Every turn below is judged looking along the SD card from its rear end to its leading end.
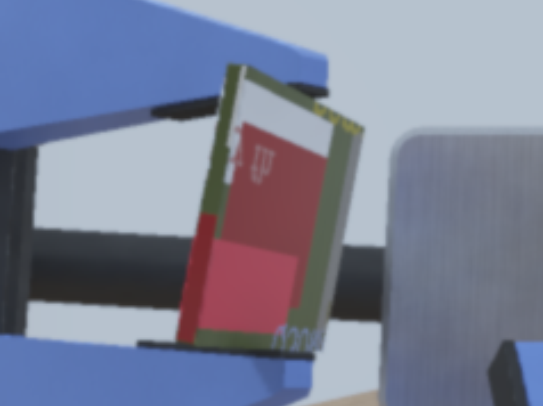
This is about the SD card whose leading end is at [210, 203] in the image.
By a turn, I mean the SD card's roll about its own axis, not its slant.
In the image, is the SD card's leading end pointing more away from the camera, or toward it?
toward
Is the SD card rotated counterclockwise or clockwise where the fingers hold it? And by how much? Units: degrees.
counterclockwise, 8 degrees
